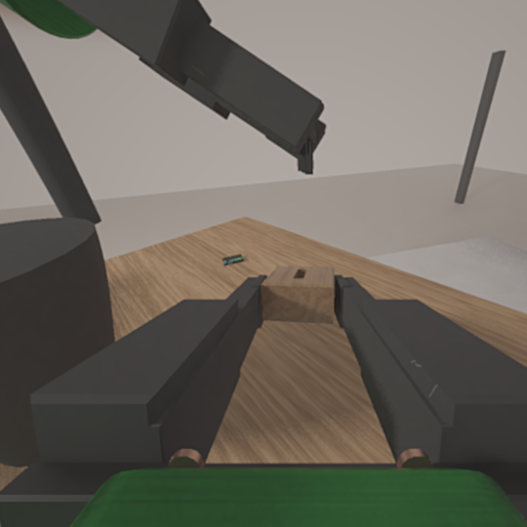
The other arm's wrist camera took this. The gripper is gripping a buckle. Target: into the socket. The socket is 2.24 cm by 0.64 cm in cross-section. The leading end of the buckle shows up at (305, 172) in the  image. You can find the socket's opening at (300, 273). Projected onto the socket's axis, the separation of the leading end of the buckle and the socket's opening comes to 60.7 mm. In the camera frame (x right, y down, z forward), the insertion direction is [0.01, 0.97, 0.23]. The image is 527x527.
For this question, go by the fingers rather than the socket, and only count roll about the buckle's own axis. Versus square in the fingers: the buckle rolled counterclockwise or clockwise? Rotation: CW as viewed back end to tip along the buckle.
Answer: Clockwise
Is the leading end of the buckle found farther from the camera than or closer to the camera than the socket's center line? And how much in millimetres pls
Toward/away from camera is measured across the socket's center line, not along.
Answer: Can't tell exactly from this view: somewhere between 6.0 mm closer and 4.0 mm farther. A closer look or another angle would help.
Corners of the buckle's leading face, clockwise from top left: (297, 170), (306, 170), (313, 174), (305, 174)
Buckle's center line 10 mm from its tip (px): (305, 154)
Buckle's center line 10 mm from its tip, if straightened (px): (305, 154)
